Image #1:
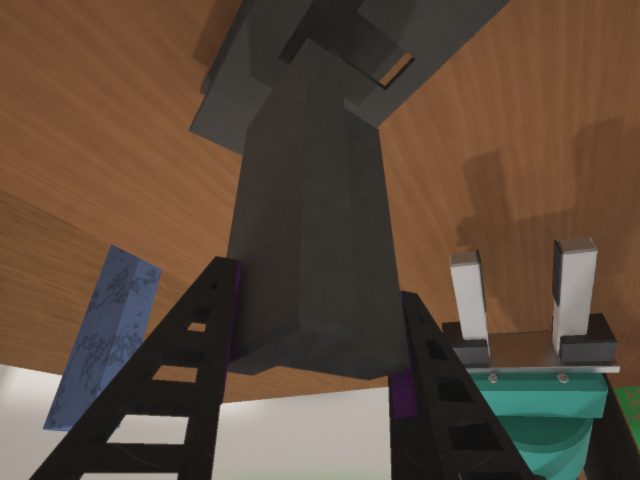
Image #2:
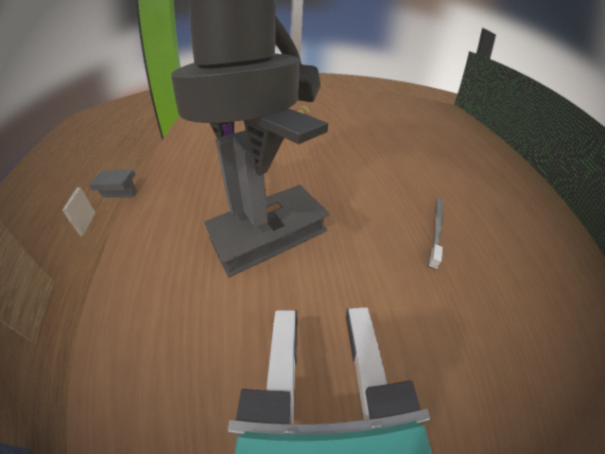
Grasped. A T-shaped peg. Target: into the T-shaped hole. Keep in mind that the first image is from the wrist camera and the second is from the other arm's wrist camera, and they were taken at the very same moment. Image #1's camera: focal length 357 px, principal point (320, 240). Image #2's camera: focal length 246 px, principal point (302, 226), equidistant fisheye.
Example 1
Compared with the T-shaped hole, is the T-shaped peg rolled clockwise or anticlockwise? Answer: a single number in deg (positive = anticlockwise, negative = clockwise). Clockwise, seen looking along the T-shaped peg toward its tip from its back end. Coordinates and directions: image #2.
0
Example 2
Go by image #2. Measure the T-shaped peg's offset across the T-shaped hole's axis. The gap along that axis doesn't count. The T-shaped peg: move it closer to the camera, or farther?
Farther
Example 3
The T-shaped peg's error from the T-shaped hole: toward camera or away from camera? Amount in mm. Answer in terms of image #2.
Toward camera, 6.5 mm.
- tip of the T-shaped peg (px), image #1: (323, 114)
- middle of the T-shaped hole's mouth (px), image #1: (358, 44)
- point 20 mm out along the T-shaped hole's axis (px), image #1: (362, 85)
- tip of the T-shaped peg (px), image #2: (253, 213)
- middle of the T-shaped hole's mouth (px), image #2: (270, 217)
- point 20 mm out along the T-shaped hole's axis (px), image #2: (269, 201)
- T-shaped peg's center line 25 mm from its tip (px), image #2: (250, 192)
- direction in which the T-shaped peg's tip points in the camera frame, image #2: [-0.04, 0.68, 0.73]
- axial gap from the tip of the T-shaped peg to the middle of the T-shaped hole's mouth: 13.3 mm
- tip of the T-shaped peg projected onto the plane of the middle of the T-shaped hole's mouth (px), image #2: (254, 224)
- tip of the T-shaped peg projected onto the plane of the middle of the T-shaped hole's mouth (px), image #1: (323, 87)
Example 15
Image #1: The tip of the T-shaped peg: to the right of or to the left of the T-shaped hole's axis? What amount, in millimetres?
11.5 mm left
